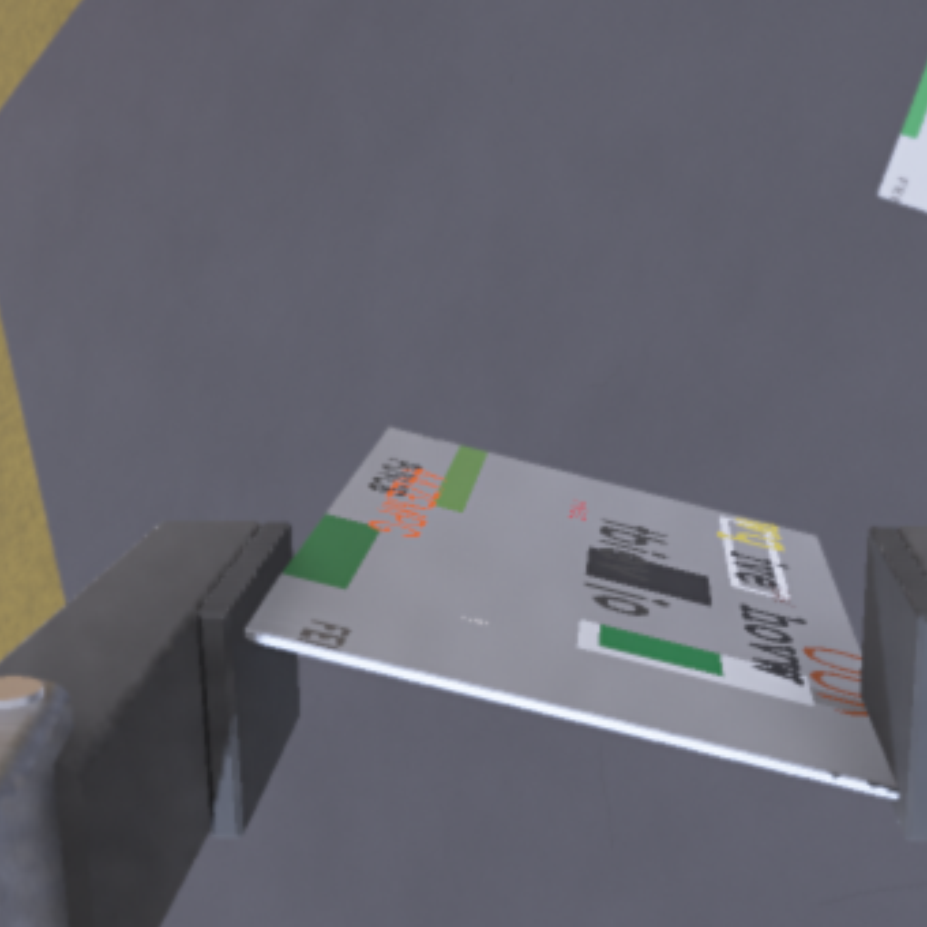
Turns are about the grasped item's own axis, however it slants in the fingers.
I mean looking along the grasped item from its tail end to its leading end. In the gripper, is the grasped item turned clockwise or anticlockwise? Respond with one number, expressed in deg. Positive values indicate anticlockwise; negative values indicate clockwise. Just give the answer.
-14
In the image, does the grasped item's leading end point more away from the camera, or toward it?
Away
